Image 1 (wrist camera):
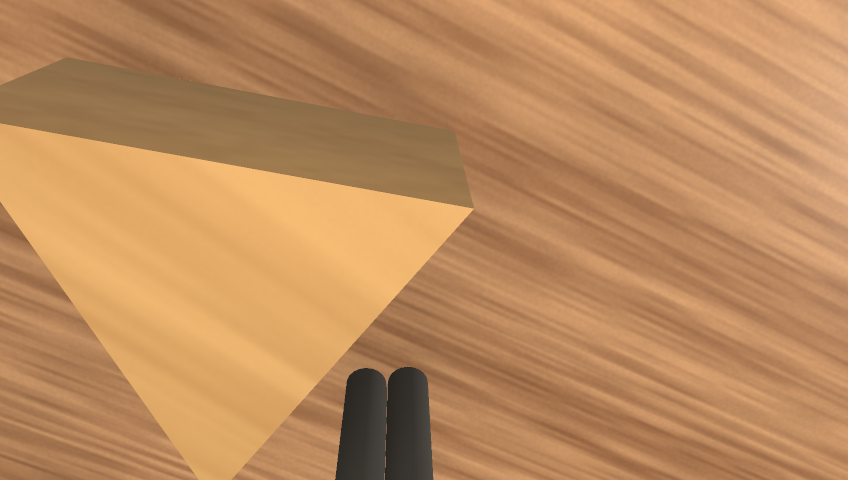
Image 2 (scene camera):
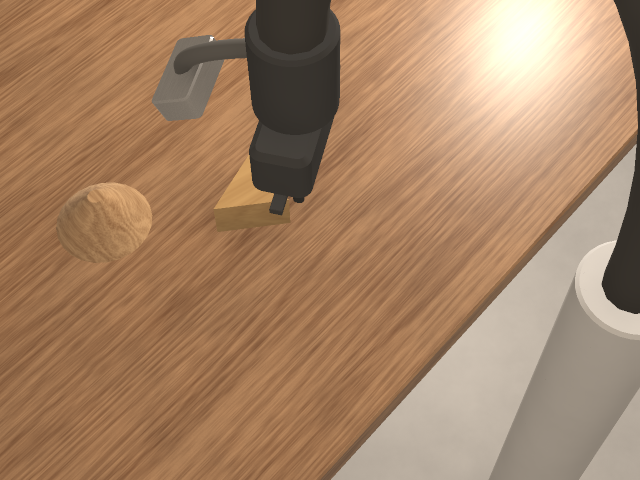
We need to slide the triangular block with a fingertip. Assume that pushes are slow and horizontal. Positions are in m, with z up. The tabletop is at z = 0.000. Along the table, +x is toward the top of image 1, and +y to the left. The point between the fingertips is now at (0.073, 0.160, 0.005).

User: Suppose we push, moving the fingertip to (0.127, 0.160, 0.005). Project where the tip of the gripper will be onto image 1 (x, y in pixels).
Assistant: (376, 92)

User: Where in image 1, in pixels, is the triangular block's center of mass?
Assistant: (242, 236)

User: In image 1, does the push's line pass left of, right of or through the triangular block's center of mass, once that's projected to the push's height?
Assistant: Right of it

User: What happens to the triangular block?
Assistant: It slides, and turns counterclockwise by about 25° (seen from above).

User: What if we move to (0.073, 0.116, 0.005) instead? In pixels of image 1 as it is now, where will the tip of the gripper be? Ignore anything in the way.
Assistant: (626, 385)
